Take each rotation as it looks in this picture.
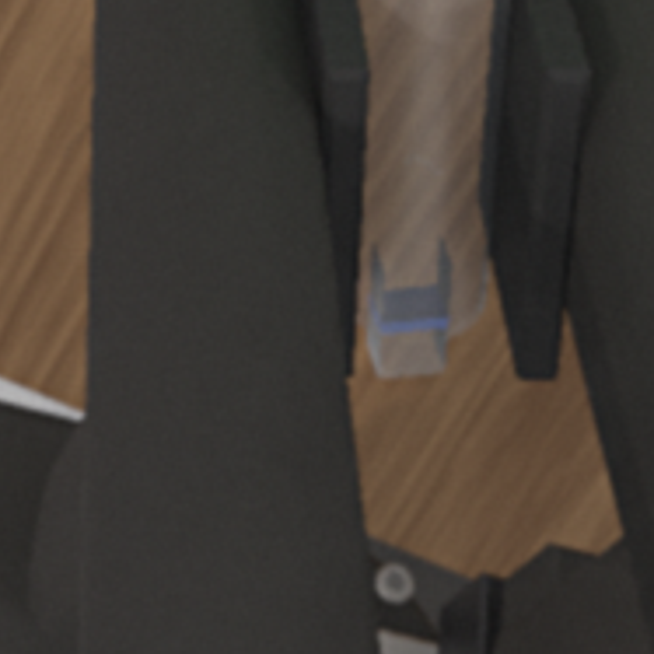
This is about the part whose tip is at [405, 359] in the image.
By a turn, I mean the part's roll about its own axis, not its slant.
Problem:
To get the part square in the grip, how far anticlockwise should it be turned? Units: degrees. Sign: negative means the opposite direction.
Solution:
-9

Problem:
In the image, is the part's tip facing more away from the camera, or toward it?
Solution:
away
